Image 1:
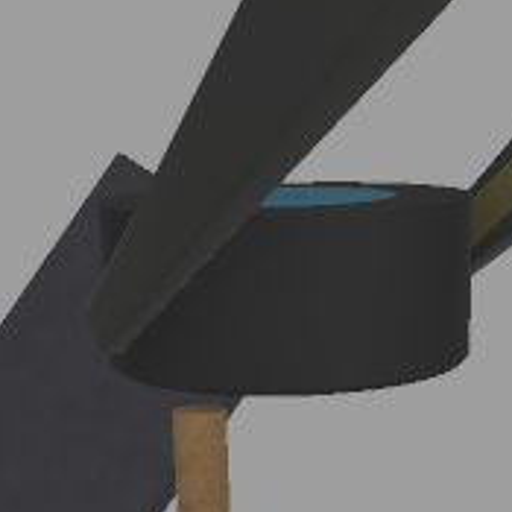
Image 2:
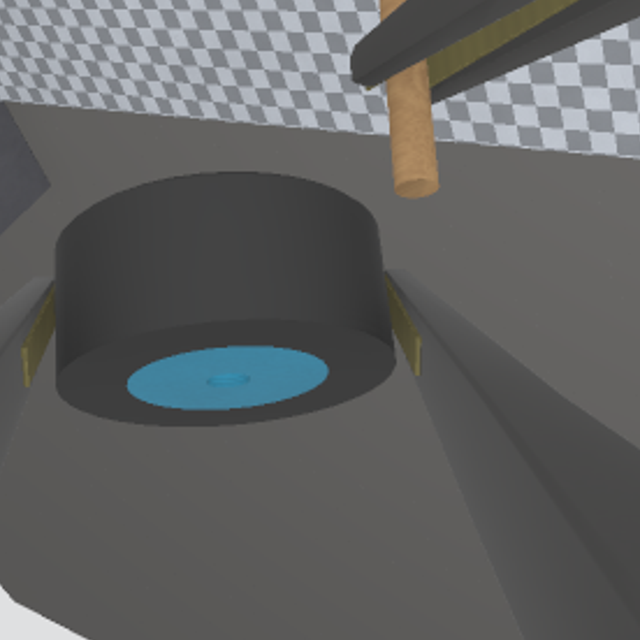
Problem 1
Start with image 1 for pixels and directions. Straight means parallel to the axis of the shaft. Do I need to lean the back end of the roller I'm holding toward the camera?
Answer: No.
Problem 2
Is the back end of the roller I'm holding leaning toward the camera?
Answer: Yes.
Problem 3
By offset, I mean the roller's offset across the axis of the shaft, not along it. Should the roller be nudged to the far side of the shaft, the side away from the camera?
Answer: No
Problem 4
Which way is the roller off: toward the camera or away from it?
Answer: Away from the camera, 28 mm.
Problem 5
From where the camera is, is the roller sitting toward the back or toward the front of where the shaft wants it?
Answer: back
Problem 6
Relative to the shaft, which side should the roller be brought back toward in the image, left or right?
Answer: Left
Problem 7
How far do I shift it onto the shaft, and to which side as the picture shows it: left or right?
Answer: 11 mm to the left
